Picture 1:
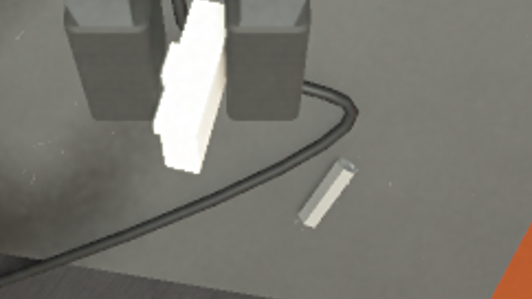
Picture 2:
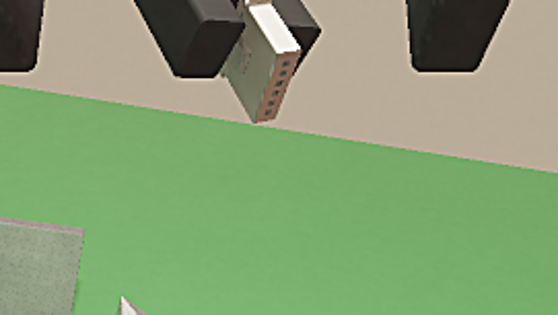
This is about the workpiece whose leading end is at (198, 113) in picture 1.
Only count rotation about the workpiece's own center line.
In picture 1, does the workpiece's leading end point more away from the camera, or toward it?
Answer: away
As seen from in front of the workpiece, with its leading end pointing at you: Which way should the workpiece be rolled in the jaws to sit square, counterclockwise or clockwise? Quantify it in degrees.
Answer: clockwise, 14 degrees
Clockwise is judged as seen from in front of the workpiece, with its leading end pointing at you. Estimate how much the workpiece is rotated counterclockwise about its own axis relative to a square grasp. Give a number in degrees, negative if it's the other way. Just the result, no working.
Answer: 14
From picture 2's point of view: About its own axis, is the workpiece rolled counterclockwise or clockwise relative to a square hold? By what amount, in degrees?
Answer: counterclockwise, 14 degrees
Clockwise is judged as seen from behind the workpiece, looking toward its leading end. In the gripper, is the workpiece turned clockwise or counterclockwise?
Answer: clockwise
